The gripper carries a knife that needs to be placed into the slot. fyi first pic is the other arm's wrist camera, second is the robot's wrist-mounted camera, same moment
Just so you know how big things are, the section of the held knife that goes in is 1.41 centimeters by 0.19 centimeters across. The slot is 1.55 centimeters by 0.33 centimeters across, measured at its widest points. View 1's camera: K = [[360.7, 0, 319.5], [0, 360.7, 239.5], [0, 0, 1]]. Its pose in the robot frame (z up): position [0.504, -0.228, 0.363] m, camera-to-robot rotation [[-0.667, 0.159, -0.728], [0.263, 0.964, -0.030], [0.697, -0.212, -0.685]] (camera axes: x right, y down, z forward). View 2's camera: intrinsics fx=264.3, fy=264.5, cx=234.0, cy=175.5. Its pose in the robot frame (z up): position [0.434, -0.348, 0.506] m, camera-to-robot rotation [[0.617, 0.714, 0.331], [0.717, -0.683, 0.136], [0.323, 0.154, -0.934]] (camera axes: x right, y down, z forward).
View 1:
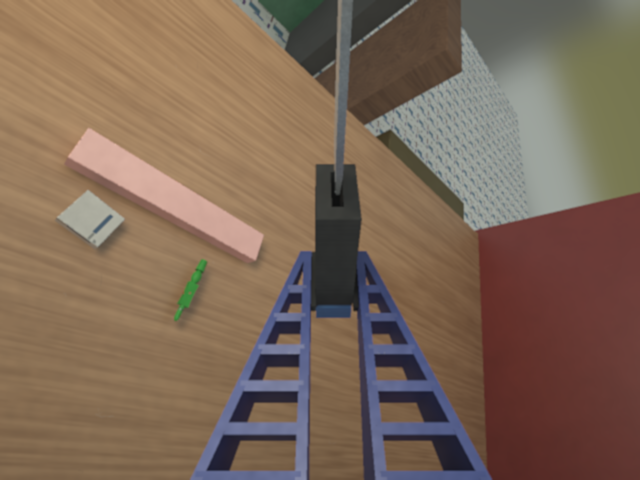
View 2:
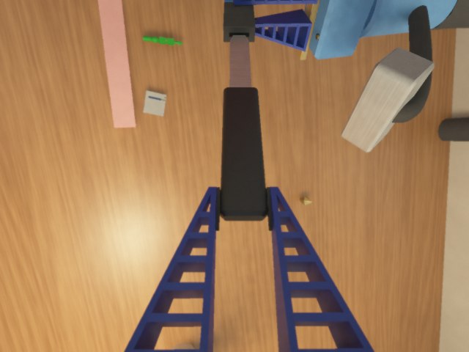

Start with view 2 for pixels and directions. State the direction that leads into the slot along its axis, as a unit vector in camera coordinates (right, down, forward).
[0.00, -0.84, 0.55]
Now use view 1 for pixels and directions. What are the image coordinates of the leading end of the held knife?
(337, 183)
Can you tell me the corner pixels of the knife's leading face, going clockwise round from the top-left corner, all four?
(334, 173), (338, 173), (339, 194), (335, 194)
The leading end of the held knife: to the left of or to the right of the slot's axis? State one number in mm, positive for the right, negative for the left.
0.0
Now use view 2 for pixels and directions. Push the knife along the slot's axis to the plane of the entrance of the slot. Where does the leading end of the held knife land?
(239, 34)
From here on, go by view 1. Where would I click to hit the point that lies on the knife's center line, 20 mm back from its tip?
(339, 115)
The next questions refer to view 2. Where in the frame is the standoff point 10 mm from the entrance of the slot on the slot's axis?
(239, 42)
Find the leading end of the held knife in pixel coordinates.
(239, 35)
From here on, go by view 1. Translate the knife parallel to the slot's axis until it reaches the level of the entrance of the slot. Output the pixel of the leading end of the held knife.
(336, 188)
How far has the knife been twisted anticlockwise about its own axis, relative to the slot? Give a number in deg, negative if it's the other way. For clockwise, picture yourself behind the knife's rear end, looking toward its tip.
0
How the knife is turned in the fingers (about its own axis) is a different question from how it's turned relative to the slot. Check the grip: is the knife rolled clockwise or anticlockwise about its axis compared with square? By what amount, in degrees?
0°
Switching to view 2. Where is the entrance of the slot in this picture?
(239, 34)
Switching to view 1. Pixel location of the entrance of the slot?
(336, 188)
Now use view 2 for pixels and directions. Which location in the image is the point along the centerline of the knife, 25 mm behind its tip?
(239, 54)
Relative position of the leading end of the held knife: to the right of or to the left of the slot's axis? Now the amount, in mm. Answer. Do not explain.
0.0 mm
